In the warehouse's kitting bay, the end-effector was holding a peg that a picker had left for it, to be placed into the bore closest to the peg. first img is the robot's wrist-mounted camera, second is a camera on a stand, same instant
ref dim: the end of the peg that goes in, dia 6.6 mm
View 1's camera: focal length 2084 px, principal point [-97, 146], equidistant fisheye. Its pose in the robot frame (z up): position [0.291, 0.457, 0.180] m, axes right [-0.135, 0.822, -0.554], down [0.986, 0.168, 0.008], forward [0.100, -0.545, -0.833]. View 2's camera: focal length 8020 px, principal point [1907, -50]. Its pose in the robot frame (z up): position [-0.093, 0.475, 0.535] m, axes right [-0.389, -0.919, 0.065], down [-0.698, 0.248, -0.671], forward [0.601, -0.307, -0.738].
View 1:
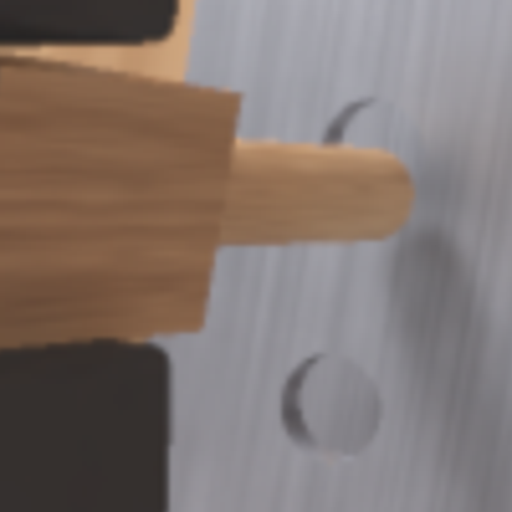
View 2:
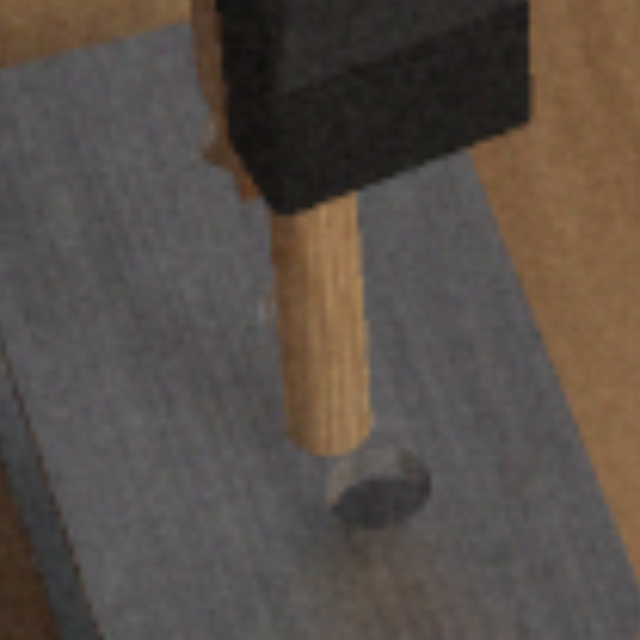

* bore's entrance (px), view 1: [372, 153]
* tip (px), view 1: [372, 194]
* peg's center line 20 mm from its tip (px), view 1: [253, 193]
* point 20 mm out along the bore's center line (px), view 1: [264, 157]
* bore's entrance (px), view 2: [378, 487]
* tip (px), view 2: [328, 425]
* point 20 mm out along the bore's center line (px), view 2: [358, 325]
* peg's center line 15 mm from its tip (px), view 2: [319, 305]
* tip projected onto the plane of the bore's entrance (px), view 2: [335, 474]
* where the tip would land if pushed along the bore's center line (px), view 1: [401, 192]
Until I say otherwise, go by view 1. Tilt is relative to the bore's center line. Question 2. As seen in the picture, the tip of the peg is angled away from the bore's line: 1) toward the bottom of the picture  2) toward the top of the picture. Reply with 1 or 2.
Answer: 1
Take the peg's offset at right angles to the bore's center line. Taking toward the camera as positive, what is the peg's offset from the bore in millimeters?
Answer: 2 mm
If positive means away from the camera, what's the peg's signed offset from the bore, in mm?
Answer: -2 mm
